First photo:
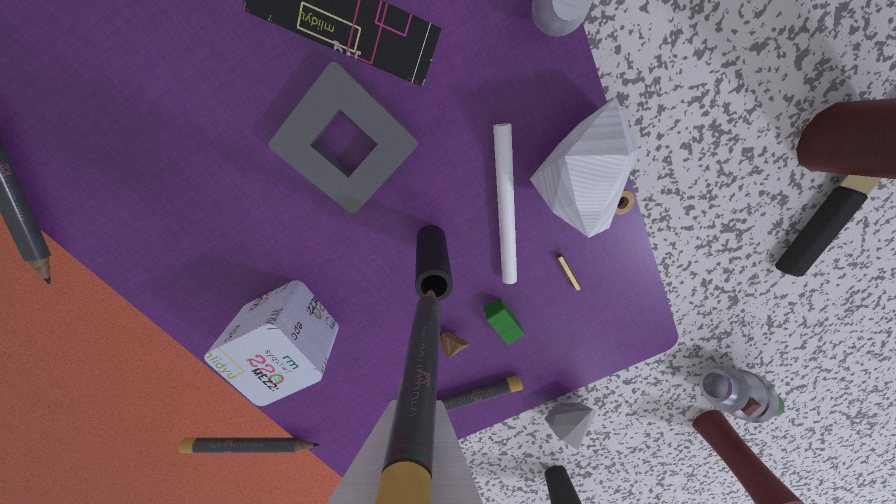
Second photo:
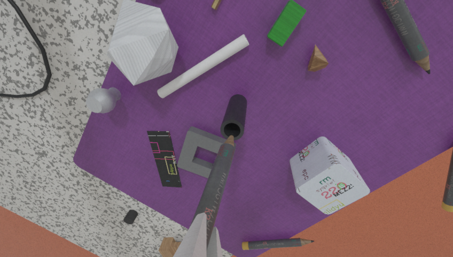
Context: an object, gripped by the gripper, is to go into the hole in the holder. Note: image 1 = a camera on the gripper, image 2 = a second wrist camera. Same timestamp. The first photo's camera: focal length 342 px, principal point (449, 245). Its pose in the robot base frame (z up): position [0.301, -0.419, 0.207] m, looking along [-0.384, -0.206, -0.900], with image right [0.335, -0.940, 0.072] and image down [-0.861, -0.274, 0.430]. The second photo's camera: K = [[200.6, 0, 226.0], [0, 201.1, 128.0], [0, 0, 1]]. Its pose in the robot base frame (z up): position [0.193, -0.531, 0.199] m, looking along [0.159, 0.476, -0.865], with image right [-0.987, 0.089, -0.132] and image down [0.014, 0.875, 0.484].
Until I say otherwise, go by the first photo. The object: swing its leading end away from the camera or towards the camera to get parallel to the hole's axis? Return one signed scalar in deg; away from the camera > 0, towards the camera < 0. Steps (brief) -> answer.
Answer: Leading end at (431, 289)
50 mm back along its center line: (423, 348)
If it were straight, that would be at (434, 363)
The difference has a component of 14.8 px towards the camera
At about 2.09 px/mm, that's 14.8 / 2.09 = 7.1 mm
Its back end leans asin(7.1 / 50) = 8° that way, so its leading end points away from the camera
Final answer: -8
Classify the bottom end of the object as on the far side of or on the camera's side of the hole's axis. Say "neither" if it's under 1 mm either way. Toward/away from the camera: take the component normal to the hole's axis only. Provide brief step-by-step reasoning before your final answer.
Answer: The first photo: leading end at (431, 289), hole at (434, 286)
The second photo: leading end at (232, 133), hole at (232, 130)
Let g be the gap along the axis, d the offset away from the first photo's camera, and s the offset to the right in the first photo
s ≈ -1.5 mm
In the first photo it looks 1.4 mm out along the axis: 0.53 g + 0.85 d + 0.01 s = 1.4
In the second photo it looks 2.1 mm out along the axis: 0.5 g - 0.51 d - 0.7 s = 2.1
Solving: g = 2.3 mm, d = 0.2 mm
Final answer: neither
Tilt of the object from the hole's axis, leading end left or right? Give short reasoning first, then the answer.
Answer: Leading end at (431, 289)
50 mm back along its center line: (423, 348)
If it were straight, that would be at (434, 363)
The difference has a component of 10.1 px left
At about 2.75 px/mm, that's 10.1 / 2.75 = 3.7 mm
Its back end leans asin(3.7 / 50) = 4° that way, so its leading end points right
Final answer: Right
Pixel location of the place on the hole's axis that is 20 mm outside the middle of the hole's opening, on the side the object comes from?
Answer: (435, 310)
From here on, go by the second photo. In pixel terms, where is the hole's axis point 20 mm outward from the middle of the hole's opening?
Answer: (229, 144)
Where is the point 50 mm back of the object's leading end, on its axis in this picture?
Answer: (216, 183)
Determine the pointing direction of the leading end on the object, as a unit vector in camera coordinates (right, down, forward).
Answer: [0.22, -0.58, 0.78]
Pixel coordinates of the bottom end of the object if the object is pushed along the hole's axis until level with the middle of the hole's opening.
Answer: (233, 131)
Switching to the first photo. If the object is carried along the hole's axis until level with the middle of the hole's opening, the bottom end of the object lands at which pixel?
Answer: (431, 286)
